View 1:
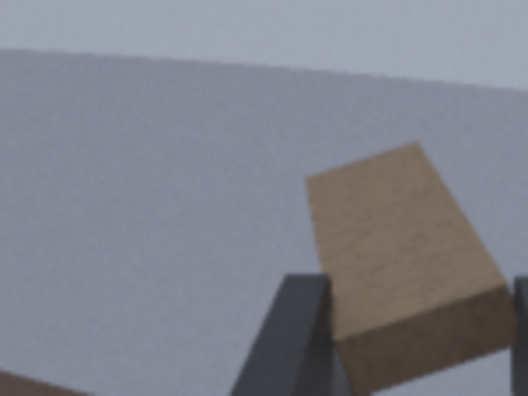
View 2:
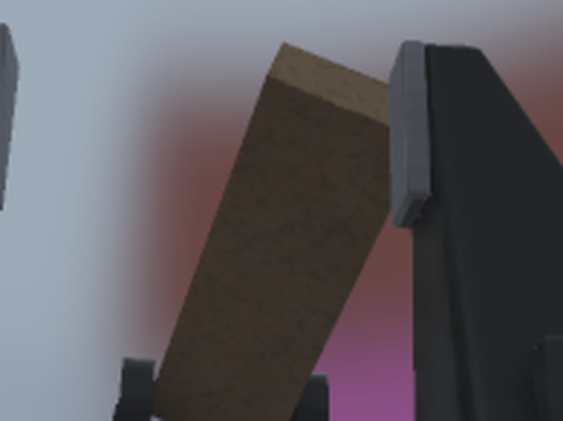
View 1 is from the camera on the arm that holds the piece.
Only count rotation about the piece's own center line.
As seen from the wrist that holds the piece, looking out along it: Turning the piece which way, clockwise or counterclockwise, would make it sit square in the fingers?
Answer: clockwise
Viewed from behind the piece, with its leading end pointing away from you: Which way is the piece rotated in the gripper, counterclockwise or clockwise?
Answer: counterclockwise
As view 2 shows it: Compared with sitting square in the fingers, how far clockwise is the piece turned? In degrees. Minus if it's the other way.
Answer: 17
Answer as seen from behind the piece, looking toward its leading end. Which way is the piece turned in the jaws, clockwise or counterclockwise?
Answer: counterclockwise
